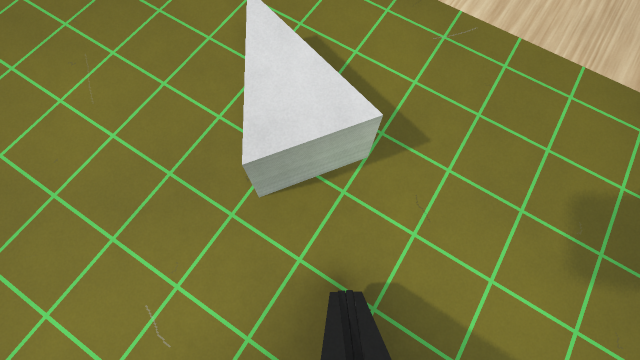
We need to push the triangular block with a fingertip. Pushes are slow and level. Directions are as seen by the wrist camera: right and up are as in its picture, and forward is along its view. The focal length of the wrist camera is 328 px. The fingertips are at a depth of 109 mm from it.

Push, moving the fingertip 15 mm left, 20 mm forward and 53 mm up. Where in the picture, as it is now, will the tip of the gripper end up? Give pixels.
(301, 146)

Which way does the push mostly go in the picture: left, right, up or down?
up

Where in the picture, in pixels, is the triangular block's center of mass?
(292, 108)

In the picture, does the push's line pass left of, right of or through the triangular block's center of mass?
Through it

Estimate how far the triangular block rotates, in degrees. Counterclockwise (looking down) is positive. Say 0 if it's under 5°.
0
